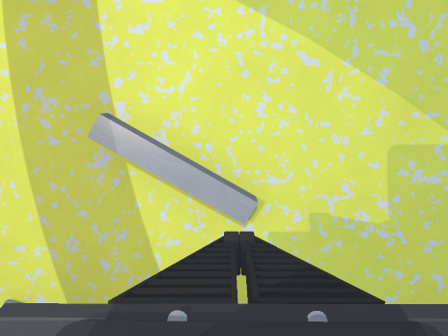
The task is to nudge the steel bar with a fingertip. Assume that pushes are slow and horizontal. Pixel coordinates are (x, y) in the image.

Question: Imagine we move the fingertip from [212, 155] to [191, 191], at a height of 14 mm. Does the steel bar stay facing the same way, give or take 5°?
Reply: No.
